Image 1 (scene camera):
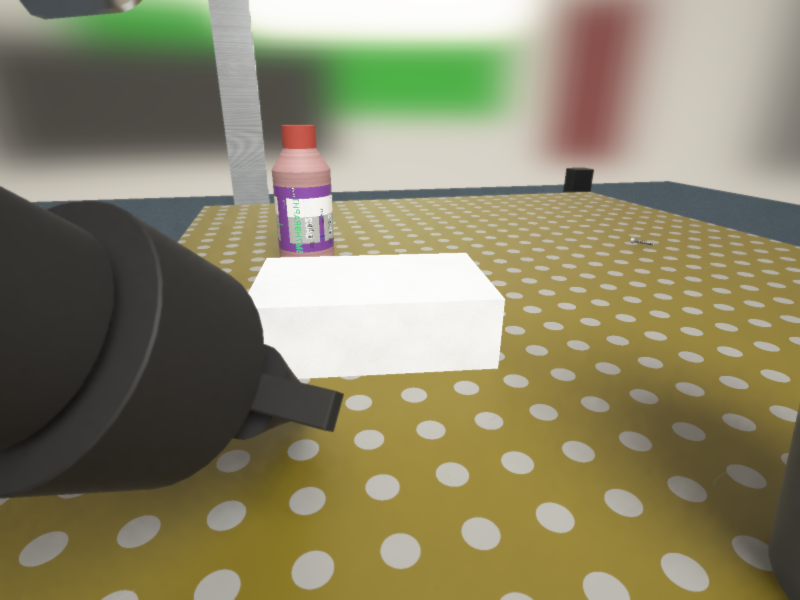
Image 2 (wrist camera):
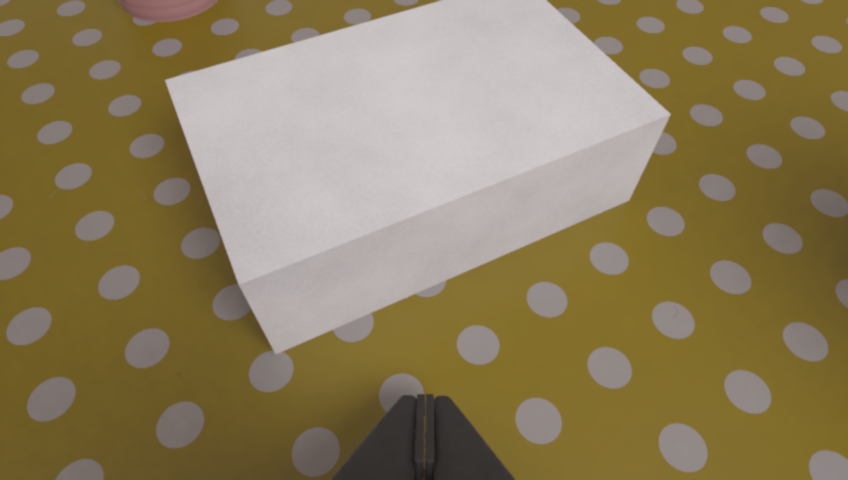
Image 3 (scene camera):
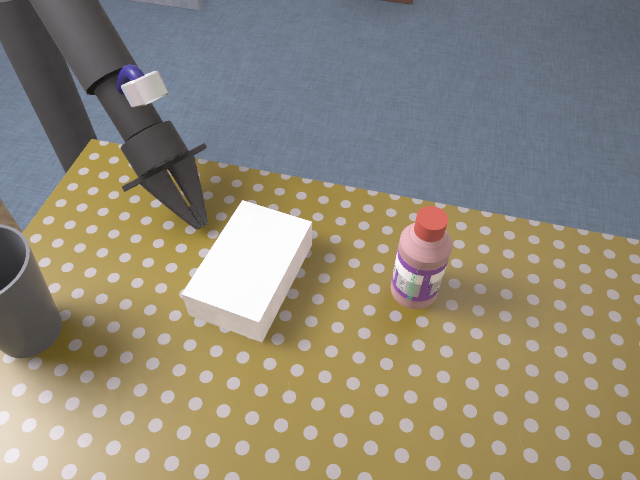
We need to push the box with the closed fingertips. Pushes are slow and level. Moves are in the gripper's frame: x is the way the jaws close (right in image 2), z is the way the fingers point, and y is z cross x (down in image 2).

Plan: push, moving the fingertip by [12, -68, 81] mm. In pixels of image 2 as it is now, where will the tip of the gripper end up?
[461, 124]

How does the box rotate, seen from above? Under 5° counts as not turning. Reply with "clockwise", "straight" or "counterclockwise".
counterclockwise
